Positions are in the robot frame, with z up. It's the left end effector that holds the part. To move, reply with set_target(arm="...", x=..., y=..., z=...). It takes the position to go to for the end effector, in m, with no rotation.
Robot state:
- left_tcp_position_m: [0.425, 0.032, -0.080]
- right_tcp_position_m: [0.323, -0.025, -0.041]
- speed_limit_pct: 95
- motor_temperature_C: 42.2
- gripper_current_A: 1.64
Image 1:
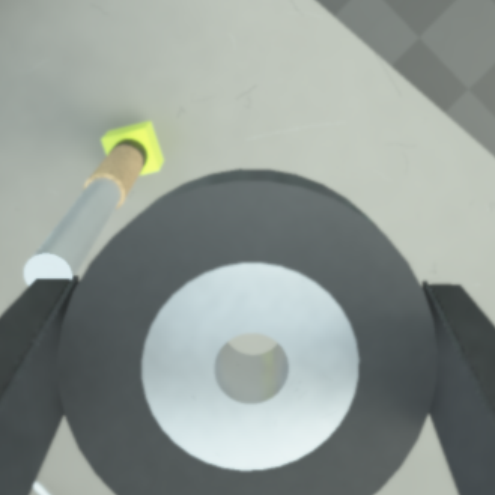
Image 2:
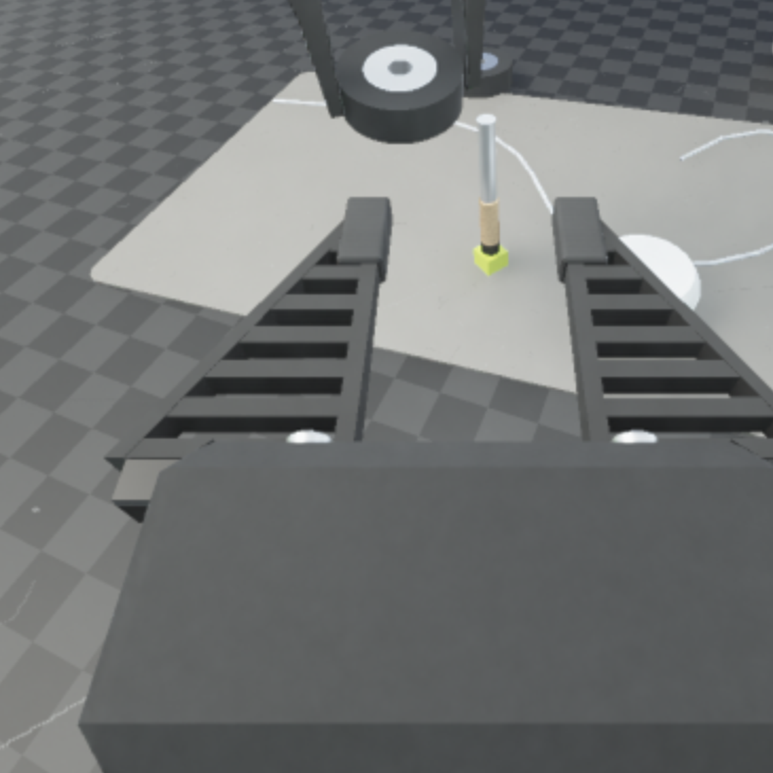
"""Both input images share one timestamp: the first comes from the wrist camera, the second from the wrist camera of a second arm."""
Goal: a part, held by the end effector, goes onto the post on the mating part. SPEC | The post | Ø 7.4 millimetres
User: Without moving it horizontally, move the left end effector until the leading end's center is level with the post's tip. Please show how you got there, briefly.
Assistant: Now at [0.425, 0.032, -0.080]
Move by [0.000, 0.000, -0.015]
x: 0.425 + 0.000 = 0.425
y: 0.032 + 0.000 = 0.032
z: -0.080 - 0.015 = -0.095
Final answer: set_target(arm="left", x=0.425, y=0.032, z=-0.095)
